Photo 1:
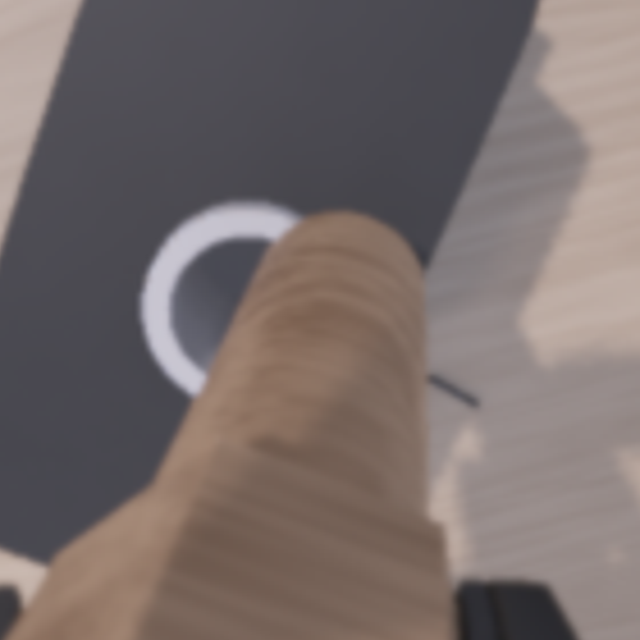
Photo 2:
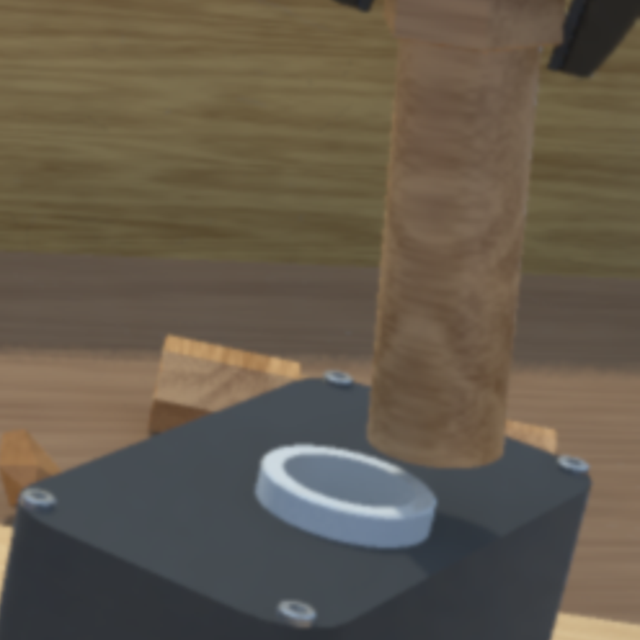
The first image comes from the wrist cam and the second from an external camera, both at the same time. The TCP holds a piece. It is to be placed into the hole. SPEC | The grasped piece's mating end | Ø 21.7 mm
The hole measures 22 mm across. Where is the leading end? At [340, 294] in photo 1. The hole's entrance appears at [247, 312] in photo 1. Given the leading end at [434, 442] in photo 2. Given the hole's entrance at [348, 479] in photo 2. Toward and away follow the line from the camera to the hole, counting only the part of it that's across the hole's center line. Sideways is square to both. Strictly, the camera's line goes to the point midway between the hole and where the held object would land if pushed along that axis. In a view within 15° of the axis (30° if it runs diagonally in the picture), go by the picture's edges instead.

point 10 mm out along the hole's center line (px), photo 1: [246, 335]
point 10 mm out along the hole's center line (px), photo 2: [361, 425]
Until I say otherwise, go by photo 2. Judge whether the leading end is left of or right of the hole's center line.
right
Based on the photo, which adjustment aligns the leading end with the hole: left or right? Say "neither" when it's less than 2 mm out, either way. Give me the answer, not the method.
left
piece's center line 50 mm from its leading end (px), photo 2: [459, 159]
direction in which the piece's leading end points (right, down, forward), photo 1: [0.23, -0.46, 0.86]
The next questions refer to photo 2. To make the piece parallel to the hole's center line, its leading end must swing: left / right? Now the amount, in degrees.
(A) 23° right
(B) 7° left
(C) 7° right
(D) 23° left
B
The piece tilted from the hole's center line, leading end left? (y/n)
no
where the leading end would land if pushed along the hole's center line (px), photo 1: [336, 278]
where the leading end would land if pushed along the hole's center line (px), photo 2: [423, 488]
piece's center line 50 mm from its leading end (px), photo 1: [299, 479]
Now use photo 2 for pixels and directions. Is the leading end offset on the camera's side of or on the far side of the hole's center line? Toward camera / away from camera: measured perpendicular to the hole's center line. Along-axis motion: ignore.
far side
